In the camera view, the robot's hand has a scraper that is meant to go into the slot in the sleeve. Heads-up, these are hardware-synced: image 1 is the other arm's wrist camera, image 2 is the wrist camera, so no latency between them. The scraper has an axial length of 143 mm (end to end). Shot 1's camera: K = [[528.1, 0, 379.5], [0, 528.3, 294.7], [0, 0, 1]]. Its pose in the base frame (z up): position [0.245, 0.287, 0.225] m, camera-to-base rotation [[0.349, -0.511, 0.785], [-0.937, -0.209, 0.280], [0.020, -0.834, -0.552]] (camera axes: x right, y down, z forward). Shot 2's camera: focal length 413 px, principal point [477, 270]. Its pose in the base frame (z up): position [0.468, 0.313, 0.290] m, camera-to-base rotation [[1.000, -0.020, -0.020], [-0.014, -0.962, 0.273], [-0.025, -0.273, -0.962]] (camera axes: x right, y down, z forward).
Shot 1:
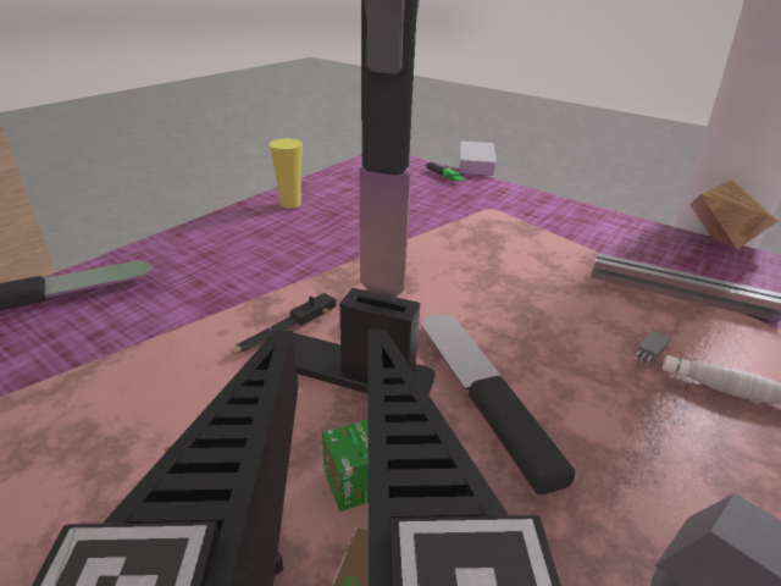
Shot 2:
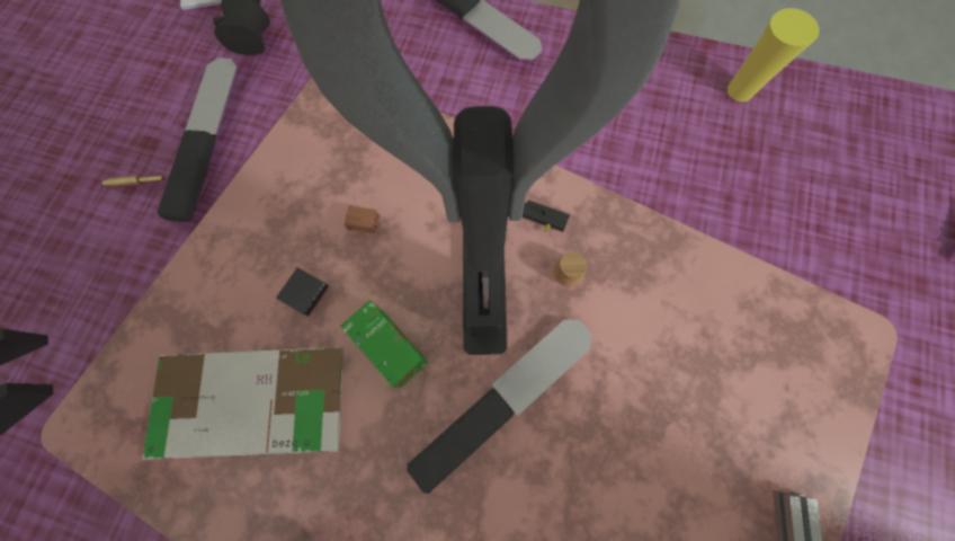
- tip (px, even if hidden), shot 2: [485, 289]
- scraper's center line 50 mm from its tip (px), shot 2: [485, 262]
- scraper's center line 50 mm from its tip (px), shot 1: [384, 212]
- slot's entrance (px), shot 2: [483, 289]

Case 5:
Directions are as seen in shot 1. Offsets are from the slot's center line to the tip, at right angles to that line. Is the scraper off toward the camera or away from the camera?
away from the camera

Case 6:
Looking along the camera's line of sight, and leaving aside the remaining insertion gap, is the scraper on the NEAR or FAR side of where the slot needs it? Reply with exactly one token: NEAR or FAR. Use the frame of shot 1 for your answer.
FAR
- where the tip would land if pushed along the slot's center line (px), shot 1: [381, 302]

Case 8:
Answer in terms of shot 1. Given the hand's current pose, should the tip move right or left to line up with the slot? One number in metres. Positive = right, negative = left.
-0.001
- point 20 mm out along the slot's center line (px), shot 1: [380, 271]
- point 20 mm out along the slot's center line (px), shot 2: [483, 280]
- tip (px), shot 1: [381, 297]
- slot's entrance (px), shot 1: [380, 303]
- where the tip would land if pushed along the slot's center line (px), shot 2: [485, 290]
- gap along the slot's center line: 0.003 m

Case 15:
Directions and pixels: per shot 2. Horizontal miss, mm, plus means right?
1 mm

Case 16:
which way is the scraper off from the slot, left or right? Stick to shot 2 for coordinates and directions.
right
